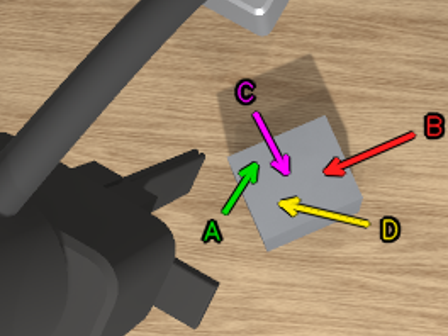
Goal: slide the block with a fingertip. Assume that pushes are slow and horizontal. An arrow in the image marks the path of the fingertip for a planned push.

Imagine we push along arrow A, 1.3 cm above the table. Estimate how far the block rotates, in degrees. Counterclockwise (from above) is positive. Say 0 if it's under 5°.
-29
